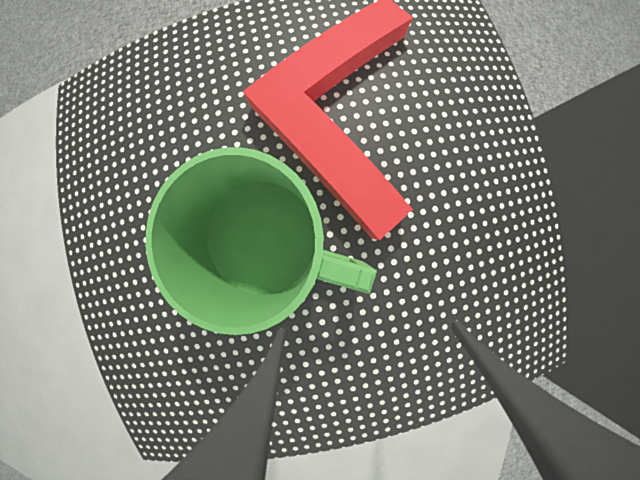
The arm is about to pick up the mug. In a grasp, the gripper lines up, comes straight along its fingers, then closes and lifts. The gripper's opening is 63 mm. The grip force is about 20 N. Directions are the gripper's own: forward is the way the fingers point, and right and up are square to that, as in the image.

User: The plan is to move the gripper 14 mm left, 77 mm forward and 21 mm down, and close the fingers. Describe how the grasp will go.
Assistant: A finger hits the mug on the way in.

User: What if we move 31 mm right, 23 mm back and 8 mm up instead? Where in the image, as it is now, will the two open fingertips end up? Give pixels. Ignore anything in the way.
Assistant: (386, 351) and (553, 328)

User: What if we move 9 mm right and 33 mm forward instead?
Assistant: (311, 292) and (442, 287)
